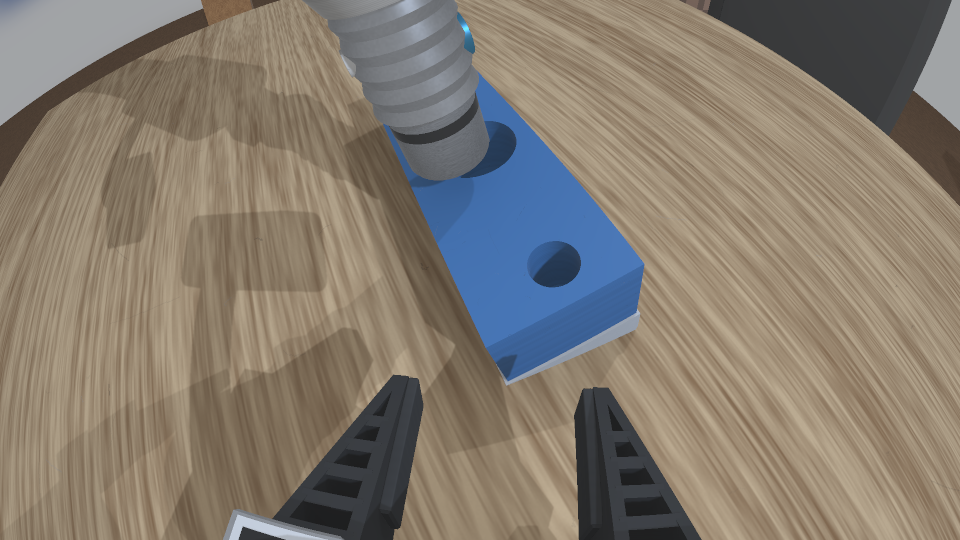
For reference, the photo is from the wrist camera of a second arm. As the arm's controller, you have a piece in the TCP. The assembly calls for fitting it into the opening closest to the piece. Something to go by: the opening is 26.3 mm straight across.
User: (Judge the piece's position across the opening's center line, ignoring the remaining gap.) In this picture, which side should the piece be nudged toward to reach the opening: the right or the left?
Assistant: It should be nudged toward the right.
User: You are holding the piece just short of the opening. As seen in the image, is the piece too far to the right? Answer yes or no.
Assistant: No
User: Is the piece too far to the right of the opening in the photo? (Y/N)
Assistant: N
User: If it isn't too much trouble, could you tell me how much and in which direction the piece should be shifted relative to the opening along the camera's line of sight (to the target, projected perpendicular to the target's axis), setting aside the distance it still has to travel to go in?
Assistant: 7.8 mm away from the camera
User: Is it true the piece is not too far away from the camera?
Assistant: Yes
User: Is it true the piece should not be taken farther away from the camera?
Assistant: No
